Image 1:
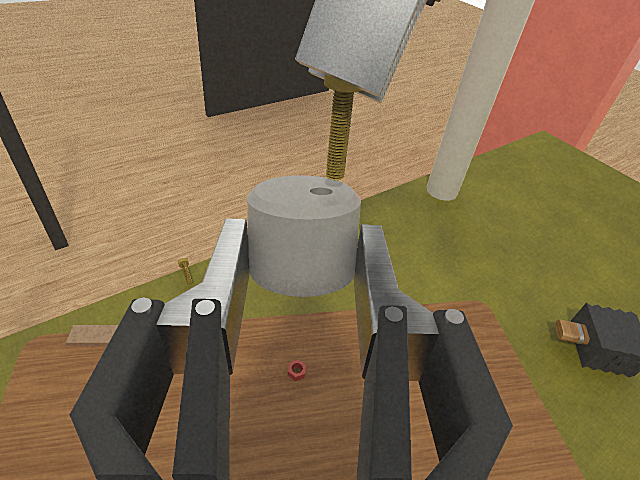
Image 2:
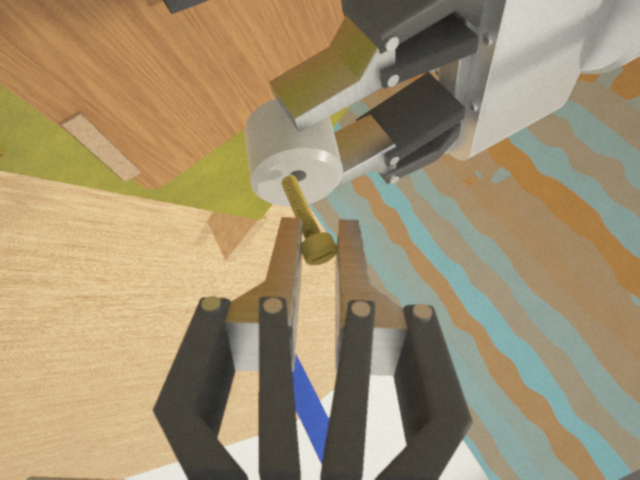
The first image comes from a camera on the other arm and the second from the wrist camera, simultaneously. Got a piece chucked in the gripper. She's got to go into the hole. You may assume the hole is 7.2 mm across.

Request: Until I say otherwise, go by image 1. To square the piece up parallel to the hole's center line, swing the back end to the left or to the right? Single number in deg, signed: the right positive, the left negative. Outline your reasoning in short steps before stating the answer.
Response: Tip at (334, 176)
20 mm back along its center line: (341, 114)
If it were straight, that would be at (338, 110)
The difference has a component of 2.9 px to the right
At about 3.43 px/mm, that's 2.9 / 3.43 = 0.8 mm
Its back end leans asin(0.8 / 20) = 2° that way, so its tip points to the left
Final answer: -2
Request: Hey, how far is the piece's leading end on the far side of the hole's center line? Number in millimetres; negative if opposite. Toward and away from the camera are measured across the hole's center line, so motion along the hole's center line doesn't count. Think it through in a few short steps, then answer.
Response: Image 1: tip at (334, 176), hole at (321, 191)
Image 2: tip at (288, 180), hole at (297, 176)
Let g be the gap along the axis, d the offset away from image 1's camera, and s the offset to the right in image 1
s ≈ 4.0 mm
In image 1 it looks 4.9 mm out along the axis: 0.95 g + 0.32 d - 0.01 s = 4.9
In image 2 it looks -3.5 mm across the axis (right is positive): -1.0 d - 0.05 s = -3.5
Solving: g = 4.1 mm, d = 3.3 mm
Final answer: 3.3
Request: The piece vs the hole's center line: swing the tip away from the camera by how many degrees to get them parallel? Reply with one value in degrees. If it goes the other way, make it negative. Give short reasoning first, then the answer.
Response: Tip at (334, 176)
20 mm back along its center line: (341, 114)
If it were straight, that would be at (338, 110)
The difference has a component of 2.1 px nearer to the camera
At about 0.53 px/mm, that's 2.1 / 0.53 = 4.0 mm
Its back end leans asin(4.0 / 20) = 12° that way, so its tip points further from the camera
Final answer: -12
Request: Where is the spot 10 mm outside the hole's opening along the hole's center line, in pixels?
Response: (322, 159)
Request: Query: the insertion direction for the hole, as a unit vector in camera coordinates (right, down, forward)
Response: [-0.04, 0.90, 0.43]
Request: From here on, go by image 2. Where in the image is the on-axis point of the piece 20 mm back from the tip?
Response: (307, 223)
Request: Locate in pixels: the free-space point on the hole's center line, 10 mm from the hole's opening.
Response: (301, 198)
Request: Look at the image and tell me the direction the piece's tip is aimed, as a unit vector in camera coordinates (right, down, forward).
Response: [-0.36, -0.79, 0.49]
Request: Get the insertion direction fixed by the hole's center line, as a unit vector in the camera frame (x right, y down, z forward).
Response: [-0.17, -0.87, 0.46]
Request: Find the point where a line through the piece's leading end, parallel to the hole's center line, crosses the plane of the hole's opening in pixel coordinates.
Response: (286, 171)
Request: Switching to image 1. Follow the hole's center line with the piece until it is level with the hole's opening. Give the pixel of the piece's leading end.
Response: (334, 188)
